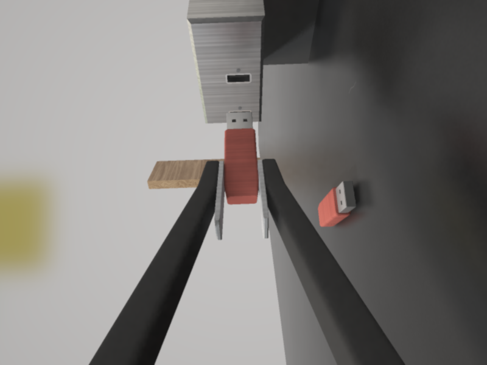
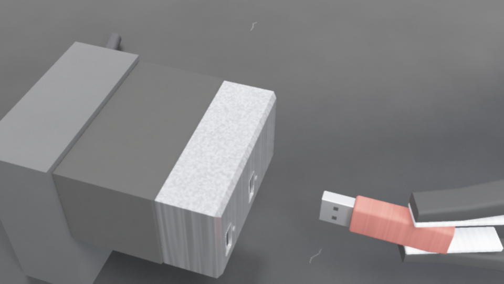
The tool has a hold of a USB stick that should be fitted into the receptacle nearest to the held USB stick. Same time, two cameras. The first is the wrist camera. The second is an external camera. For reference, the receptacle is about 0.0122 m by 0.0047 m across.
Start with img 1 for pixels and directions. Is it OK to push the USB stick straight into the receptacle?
Yes. It's lined up and straight, so slide it straight in.
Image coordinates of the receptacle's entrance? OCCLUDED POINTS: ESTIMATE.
(238, 78)
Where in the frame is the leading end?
(239, 115)
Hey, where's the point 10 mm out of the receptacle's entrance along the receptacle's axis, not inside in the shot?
(238, 91)
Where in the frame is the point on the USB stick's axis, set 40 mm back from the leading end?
(241, 184)
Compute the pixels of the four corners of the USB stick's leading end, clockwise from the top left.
(226, 112), (251, 111), (251, 118), (227, 119)
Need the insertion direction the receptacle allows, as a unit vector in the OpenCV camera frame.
[-0.03, -0.83, 0.55]
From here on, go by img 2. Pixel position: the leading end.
(321, 205)
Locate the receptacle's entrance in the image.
(251, 187)
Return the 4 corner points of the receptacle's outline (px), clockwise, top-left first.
(253, 172), (253, 193), (249, 202), (249, 180)
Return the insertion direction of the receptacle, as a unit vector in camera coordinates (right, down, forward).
[-0.95, -0.23, 0.21]
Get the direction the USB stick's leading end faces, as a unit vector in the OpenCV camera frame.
[-0.95, -0.23, 0.21]
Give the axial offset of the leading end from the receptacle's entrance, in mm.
27.6 mm
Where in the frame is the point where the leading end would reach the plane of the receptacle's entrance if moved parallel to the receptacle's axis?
(251, 187)
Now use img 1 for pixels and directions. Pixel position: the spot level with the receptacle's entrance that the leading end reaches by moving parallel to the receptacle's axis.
(238, 78)
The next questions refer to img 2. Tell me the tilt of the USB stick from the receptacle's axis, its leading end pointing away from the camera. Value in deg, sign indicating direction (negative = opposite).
0
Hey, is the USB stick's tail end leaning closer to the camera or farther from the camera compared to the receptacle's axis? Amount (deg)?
0 deg
